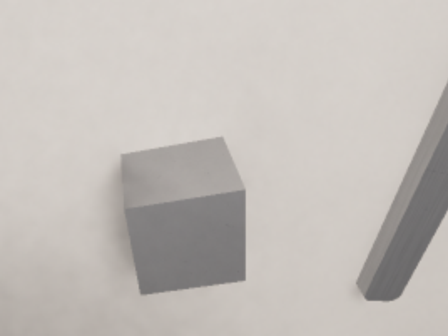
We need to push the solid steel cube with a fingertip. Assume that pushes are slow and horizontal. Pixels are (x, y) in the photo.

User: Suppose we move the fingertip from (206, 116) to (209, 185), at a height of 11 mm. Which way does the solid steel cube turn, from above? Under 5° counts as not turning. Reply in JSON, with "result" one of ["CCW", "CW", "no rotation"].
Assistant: {"result": "CW"}
